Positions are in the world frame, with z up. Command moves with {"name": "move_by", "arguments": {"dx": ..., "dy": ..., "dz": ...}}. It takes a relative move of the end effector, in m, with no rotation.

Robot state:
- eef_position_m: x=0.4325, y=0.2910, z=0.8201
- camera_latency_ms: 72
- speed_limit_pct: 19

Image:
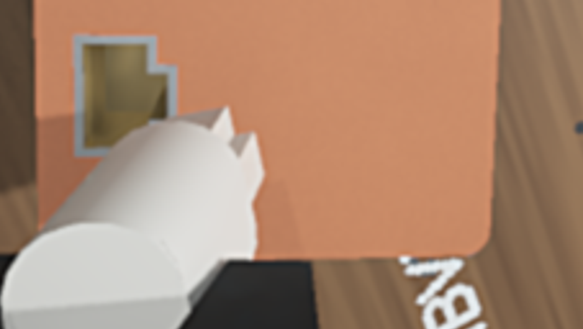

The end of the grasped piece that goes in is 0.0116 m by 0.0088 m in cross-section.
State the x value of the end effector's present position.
0.4325 m

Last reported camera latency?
72 ms
